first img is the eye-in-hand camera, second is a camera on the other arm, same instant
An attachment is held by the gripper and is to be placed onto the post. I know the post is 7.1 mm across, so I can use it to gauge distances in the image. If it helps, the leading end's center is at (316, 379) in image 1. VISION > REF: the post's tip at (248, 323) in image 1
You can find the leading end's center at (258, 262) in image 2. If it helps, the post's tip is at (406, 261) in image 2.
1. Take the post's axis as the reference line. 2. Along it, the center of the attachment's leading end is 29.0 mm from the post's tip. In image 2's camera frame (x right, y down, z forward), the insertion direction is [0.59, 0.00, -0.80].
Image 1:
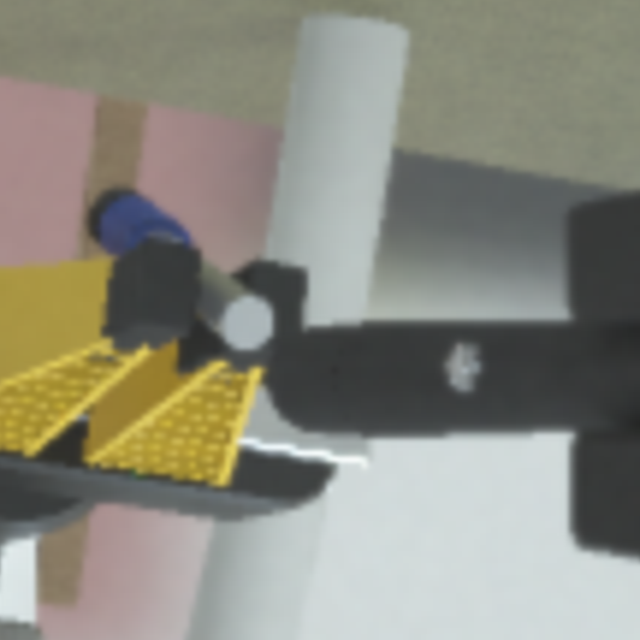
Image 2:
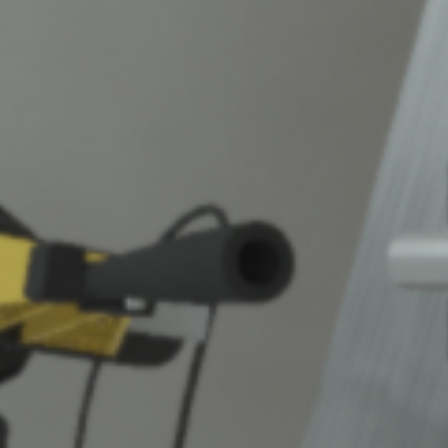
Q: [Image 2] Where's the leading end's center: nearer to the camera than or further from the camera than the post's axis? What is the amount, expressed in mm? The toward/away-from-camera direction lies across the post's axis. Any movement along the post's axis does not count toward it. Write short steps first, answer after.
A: Image 2: leading end at (258, 262), post at (406, 261)
Image 1: leading end at (316, 379), post at (248, 323)
Let g be the gap along the axis, d the offset away from image 2's camera, and s the offset downward in image 2
s ≈ 0.1 mm
In image 2 it looks 21.4 mm out along the axis: 0.74 g - 0.68 d = 21.4
In image 1 it looks 0.1 mm across the axis (down is positive): -0.89 d + 0.45 s = 0.1
Solving: g = 28.9 mm, d = -0.1 mm
Answer: 0.1 mm nearer
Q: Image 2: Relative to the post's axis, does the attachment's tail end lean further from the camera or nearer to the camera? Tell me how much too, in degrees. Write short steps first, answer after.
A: Leading end at (258, 262)
50 mm back along its center line: (144, 274)
If it were straight, that would be at (82, 261)
The difference has a component of 57.3 px further from the camera
At about 4.54 px/mm, that's 57.3 / 4.54 = 12.6 mm
Its tail end leans asin(12.6 / 50) = 15° that way, so its leading end points nearer to the camera
Answer: 15° further
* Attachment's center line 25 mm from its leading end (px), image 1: (395, 378)
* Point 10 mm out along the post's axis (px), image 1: (270, 341)
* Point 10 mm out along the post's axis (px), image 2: (350, 261)
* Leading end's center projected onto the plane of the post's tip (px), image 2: (406, 262)
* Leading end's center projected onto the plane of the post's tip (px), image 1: (247, 323)
